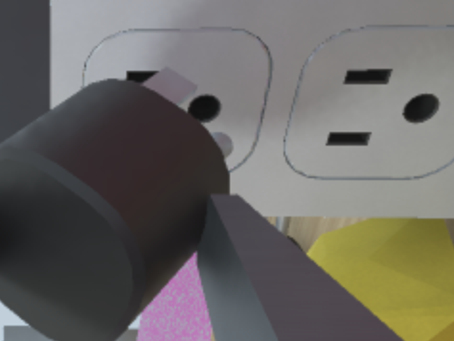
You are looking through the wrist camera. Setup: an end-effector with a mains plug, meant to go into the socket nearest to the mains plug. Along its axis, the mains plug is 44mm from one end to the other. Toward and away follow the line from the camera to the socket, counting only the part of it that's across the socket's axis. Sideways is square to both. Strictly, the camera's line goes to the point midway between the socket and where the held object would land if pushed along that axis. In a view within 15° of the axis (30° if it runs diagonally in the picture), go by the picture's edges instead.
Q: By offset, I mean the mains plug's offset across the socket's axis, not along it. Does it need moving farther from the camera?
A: Yes.
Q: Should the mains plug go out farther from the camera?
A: Yes
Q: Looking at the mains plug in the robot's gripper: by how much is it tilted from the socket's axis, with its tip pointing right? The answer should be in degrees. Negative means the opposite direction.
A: 31
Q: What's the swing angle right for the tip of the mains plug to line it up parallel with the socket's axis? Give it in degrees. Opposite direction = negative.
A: -31
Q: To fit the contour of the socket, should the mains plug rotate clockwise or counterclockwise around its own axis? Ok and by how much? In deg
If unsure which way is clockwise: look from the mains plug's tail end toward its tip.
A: 18 degrees counterclockwise
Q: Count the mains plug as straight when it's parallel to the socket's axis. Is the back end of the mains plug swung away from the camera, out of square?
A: No
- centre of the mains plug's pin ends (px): (191, 124)
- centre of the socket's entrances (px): (172, 109)
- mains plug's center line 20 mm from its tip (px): (132, 176)
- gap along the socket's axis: 12.1 mm
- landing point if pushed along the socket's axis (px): (182, 91)
